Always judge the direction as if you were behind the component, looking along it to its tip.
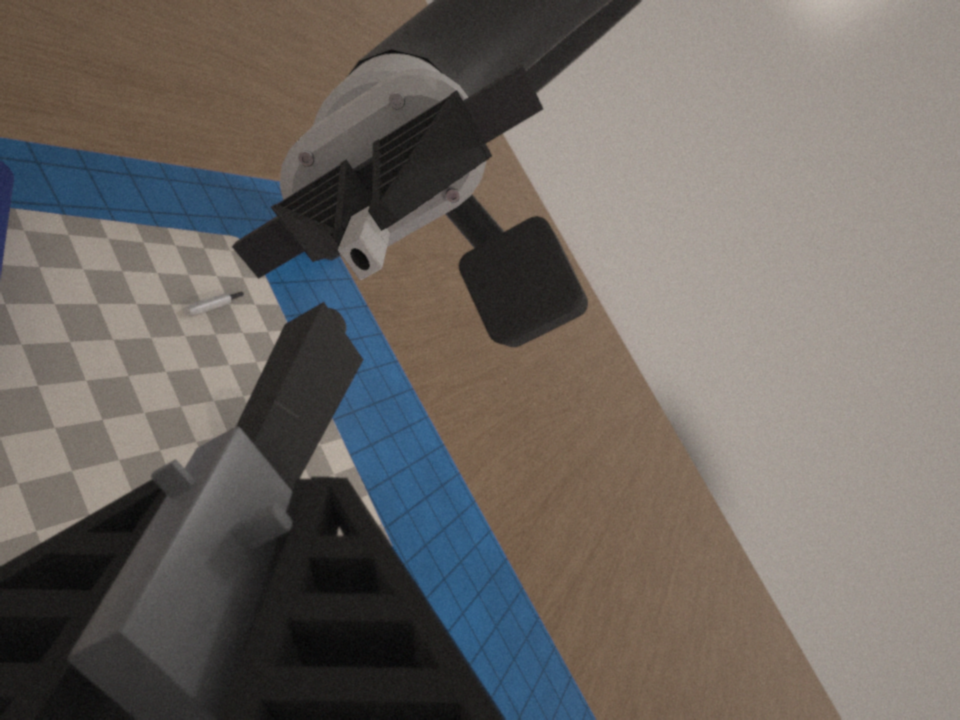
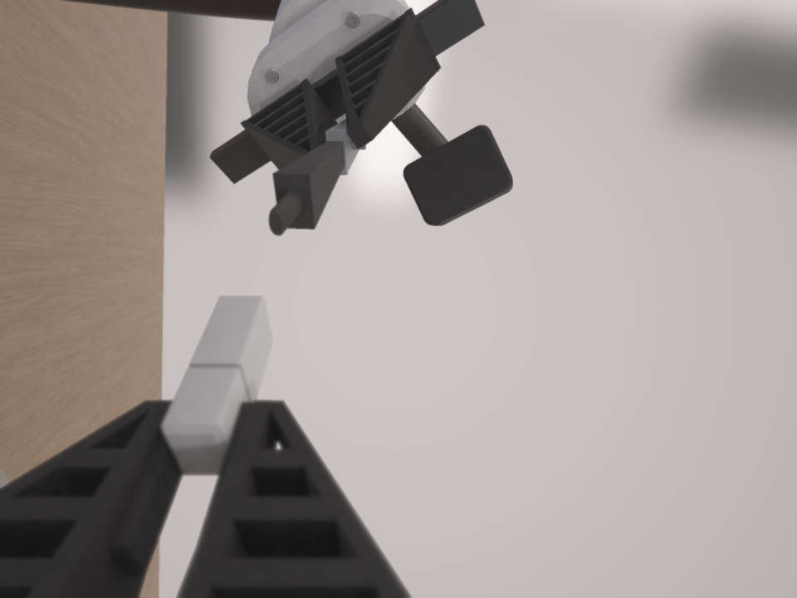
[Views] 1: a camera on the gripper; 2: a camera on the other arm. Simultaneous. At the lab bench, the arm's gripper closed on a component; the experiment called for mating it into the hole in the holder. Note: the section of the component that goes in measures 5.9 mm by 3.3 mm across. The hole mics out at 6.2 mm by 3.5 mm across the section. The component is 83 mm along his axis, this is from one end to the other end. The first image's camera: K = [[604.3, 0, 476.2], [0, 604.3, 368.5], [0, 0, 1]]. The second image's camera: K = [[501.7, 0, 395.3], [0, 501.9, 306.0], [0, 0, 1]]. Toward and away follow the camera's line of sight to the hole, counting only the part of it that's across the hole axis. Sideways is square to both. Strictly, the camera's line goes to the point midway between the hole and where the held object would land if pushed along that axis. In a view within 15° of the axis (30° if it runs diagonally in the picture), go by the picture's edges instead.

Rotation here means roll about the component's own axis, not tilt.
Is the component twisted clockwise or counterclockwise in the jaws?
Counterclockwise

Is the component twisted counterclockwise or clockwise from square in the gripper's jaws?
Counterclockwise

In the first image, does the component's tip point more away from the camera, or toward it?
Away
